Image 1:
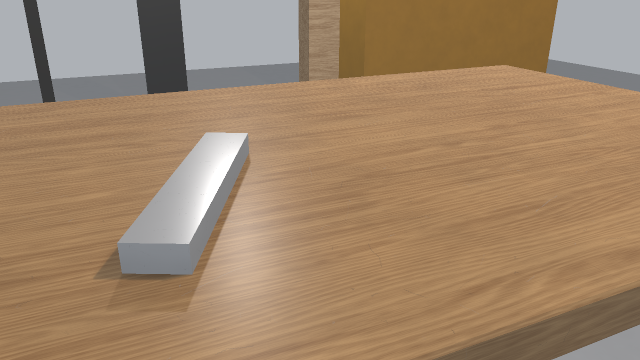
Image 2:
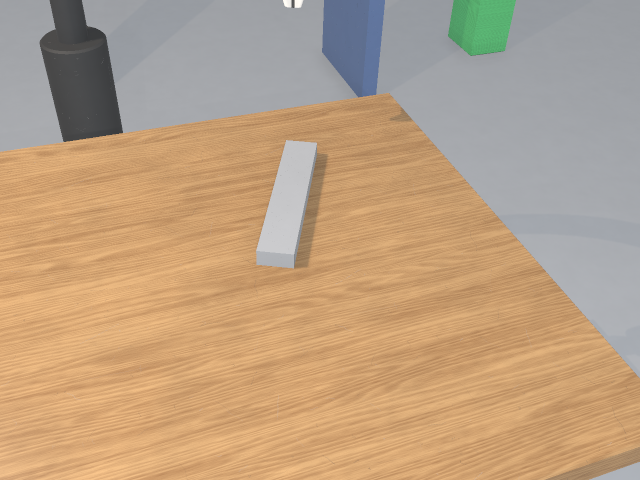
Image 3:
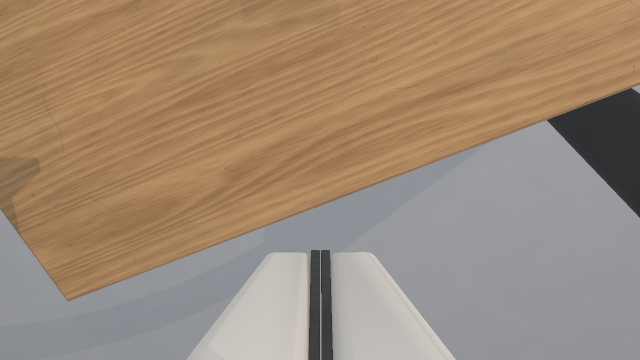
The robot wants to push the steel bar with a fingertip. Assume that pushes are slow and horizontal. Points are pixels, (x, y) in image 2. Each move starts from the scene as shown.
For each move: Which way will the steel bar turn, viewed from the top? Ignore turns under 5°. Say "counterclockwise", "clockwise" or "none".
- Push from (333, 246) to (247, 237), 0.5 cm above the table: clockwise
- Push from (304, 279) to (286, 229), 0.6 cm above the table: clockwise
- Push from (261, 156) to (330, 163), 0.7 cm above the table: clockwise
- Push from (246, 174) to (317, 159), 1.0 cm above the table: clockwise
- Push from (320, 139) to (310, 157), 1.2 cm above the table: none
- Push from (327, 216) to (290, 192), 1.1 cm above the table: none
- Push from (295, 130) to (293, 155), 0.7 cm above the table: none
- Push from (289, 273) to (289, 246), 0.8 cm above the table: none
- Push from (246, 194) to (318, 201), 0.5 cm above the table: clockwise
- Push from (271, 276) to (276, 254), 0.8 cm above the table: none
